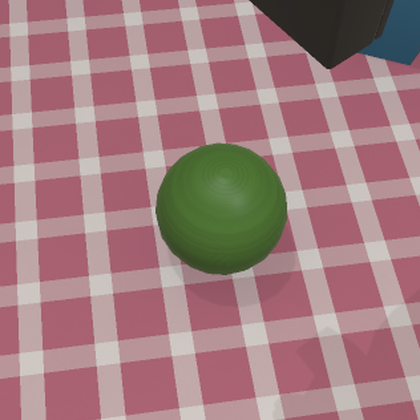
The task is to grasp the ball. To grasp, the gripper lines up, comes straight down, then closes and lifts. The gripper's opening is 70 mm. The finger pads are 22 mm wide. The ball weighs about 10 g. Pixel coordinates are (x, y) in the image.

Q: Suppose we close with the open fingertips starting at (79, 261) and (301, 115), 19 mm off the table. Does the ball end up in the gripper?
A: Yes.
